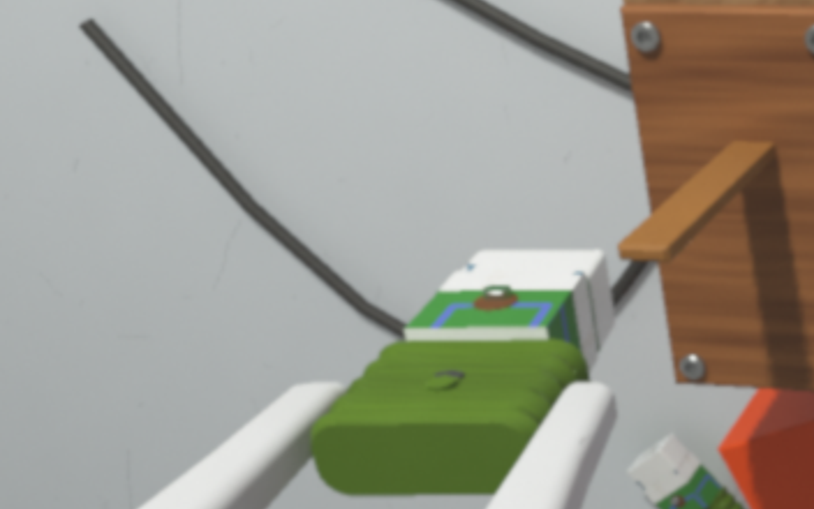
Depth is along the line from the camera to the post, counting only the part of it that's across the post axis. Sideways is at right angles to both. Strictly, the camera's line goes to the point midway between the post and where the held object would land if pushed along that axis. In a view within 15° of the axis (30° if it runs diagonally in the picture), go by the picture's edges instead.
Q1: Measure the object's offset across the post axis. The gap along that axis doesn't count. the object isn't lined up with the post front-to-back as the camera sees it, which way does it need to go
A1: back, away from the camera
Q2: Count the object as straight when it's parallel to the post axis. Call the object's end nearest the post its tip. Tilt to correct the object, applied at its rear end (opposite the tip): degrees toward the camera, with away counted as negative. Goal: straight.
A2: -8°
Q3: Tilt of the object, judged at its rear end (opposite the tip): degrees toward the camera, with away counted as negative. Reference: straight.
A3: 8°
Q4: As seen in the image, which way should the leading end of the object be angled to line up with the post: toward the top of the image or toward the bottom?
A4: bottom
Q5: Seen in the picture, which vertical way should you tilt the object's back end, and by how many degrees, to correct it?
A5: Up, 6°
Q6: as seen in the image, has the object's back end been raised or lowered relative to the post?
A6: it's been lowered.
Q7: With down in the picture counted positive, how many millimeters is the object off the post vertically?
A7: -5.6 mm
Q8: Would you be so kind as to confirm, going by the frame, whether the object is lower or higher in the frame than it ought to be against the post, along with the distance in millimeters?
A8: Higher, 5.6 mm
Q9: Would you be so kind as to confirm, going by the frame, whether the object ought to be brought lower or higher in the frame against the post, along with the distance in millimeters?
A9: Lower, 5.6 mm
